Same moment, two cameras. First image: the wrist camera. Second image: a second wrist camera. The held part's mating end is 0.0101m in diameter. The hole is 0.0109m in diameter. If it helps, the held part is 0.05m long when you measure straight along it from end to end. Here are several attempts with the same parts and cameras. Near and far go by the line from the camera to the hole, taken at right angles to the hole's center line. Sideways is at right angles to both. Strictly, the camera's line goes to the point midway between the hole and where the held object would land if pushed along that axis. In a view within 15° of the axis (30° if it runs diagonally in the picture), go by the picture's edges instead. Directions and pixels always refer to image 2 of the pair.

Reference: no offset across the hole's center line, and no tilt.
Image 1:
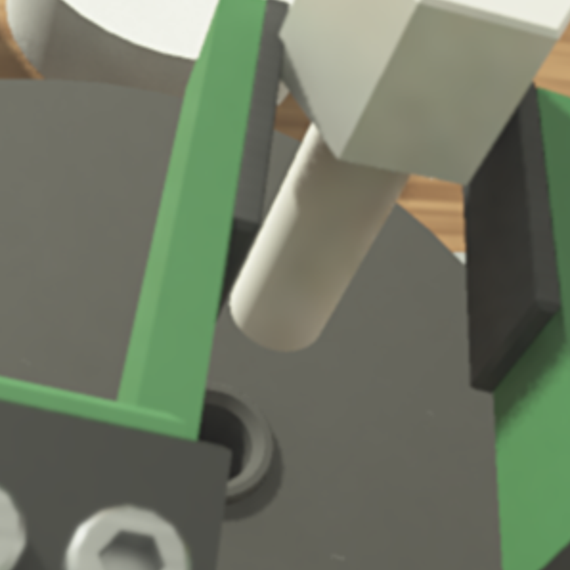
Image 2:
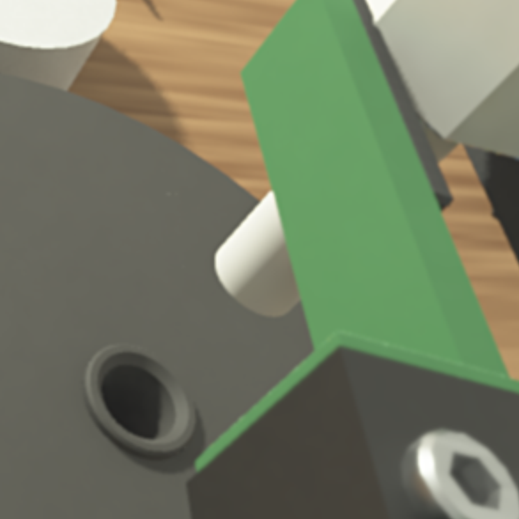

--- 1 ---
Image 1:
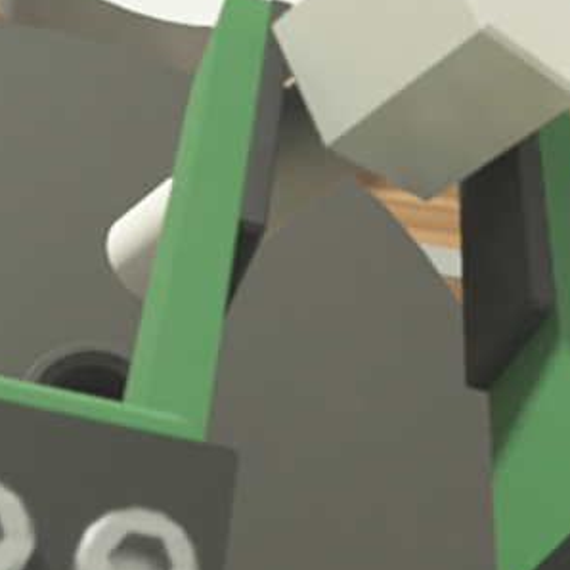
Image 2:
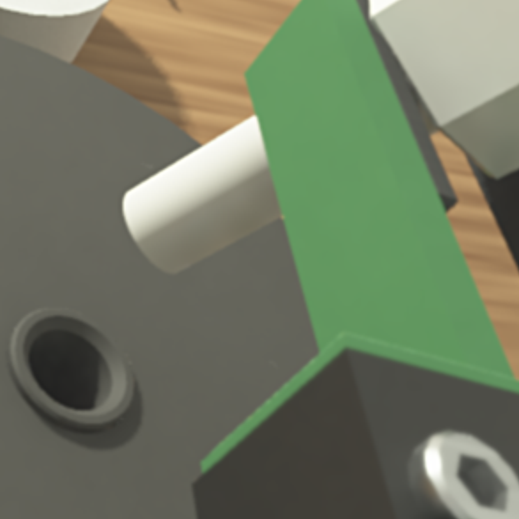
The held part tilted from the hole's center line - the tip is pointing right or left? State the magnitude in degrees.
19° left
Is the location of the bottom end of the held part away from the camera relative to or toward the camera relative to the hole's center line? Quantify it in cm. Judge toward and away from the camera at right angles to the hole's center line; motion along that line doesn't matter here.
0.48 cm away
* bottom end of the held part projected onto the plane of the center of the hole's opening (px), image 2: [77, 326]

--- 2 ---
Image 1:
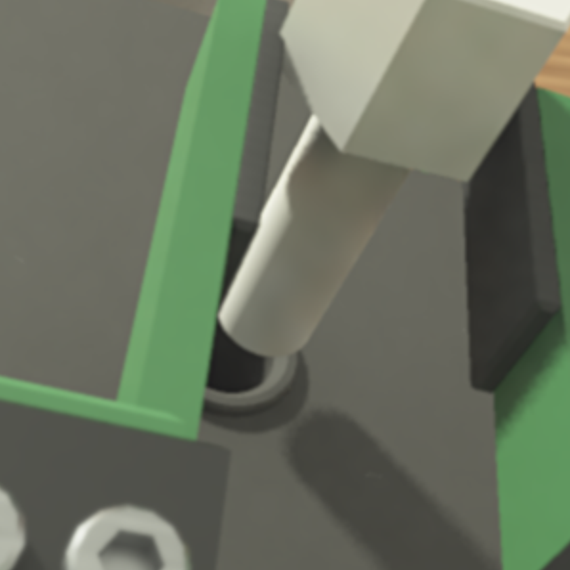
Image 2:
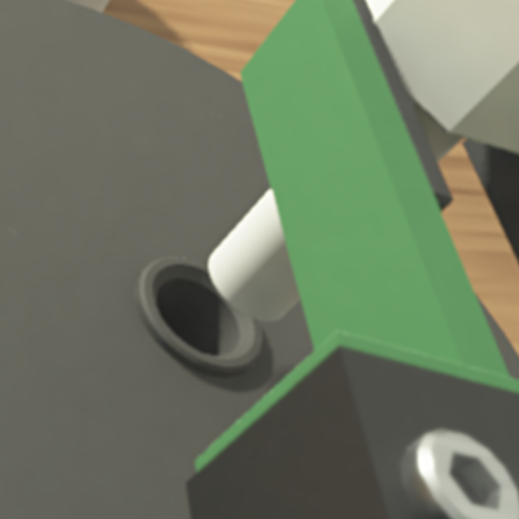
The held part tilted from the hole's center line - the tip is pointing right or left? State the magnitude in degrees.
2° left
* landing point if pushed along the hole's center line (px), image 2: [220, 315]
